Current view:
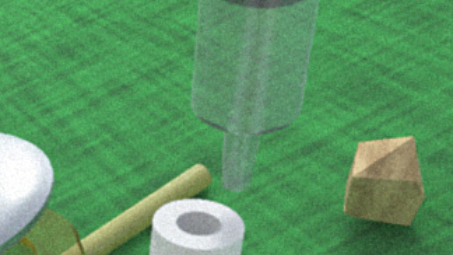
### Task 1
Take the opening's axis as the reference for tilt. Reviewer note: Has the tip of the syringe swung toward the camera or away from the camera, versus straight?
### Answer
The tip has swung 6° away from the camera.
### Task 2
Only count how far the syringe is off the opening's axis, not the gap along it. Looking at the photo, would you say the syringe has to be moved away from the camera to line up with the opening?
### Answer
No
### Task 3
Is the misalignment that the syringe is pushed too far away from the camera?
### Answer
Yes
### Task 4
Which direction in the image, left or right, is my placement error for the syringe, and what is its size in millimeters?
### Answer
Right, 4.0 mm
